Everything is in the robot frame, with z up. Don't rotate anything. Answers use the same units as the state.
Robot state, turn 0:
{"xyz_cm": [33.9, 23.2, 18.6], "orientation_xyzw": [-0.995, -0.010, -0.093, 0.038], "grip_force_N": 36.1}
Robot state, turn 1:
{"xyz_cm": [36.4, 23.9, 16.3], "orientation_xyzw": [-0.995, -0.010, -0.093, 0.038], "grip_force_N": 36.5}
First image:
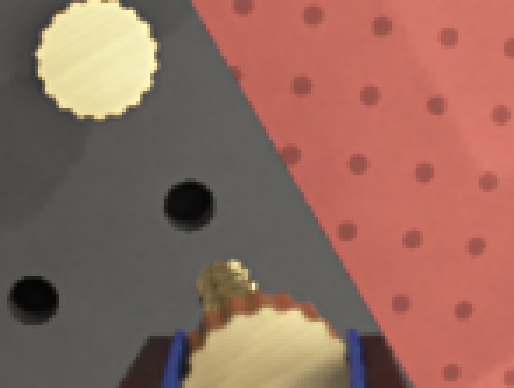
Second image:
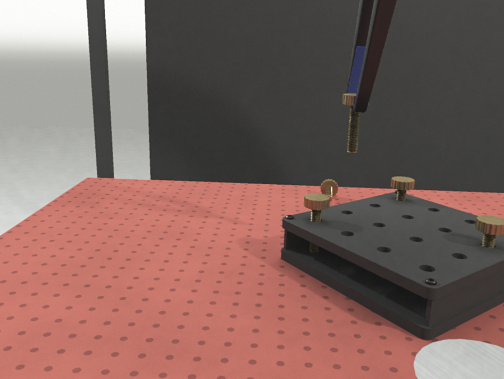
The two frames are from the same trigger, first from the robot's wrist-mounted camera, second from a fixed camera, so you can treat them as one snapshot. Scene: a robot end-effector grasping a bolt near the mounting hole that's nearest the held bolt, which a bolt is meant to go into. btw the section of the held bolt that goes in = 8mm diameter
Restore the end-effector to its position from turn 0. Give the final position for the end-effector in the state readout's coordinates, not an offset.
[33.9, 23.2, 18.6]
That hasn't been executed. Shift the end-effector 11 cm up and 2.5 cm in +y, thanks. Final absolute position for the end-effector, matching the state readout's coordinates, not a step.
[36.4, 26.4, 27.3]
